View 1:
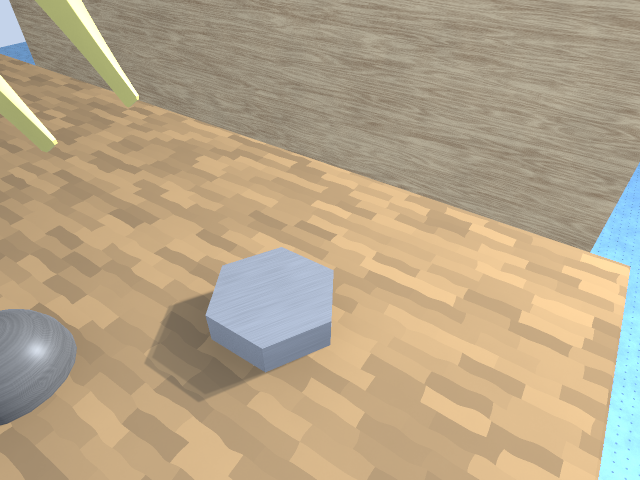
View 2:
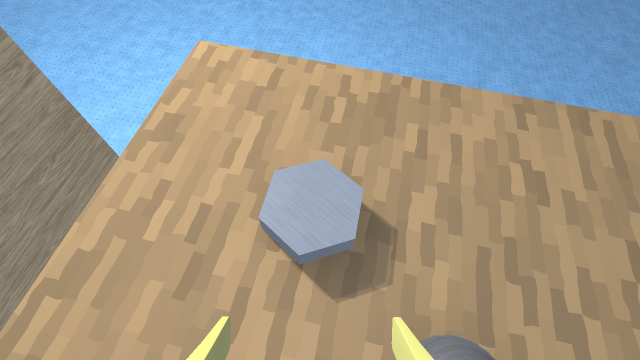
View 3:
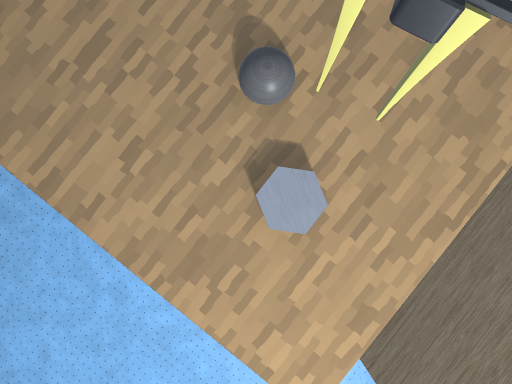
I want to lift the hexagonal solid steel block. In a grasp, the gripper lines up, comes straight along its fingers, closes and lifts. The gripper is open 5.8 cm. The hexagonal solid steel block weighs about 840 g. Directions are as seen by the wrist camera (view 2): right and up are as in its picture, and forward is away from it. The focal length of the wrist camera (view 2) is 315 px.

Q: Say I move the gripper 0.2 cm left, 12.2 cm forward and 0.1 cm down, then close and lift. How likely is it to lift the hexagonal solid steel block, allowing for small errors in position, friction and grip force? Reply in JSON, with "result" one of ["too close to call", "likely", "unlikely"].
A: {"result": "unlikely"}
